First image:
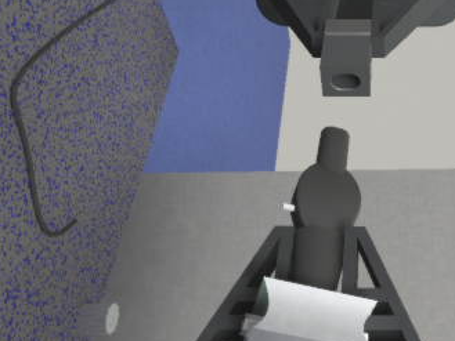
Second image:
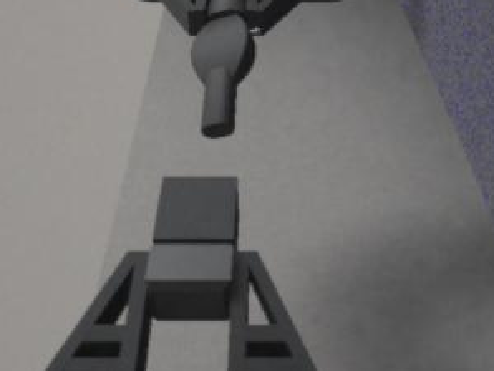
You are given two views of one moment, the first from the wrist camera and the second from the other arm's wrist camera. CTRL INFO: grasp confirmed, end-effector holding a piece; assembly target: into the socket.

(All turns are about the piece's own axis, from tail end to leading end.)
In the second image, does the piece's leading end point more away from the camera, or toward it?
toward

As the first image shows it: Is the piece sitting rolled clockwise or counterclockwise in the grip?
clockwise
